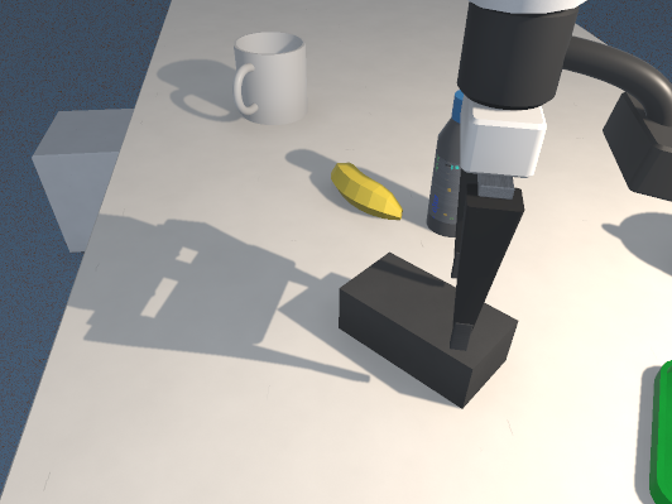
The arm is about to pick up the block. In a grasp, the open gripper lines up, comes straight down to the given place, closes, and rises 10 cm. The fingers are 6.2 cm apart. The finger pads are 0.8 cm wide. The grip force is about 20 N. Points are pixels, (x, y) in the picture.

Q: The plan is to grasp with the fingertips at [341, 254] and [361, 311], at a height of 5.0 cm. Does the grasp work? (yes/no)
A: no
